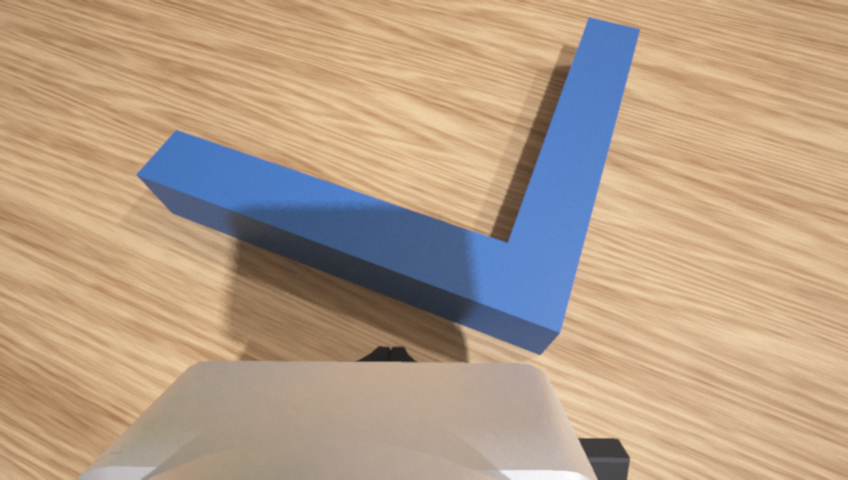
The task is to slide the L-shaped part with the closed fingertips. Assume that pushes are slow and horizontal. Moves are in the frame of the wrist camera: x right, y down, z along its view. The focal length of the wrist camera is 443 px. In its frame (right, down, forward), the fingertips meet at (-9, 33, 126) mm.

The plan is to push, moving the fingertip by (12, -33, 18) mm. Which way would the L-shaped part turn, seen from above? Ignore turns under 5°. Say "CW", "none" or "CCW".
none
